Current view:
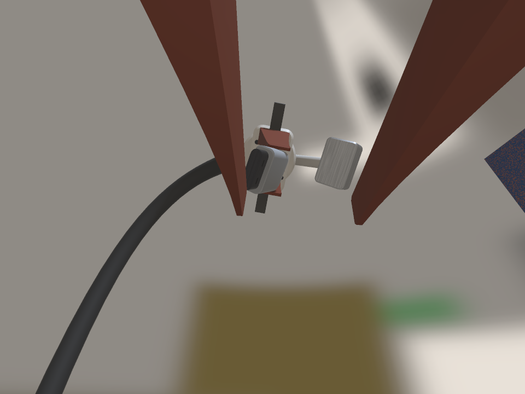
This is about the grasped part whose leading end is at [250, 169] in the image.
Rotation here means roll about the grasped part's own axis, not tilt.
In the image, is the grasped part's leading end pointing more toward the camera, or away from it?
Toward

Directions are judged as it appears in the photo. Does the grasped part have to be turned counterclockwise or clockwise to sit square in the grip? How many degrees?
Counterclockwise, 10°
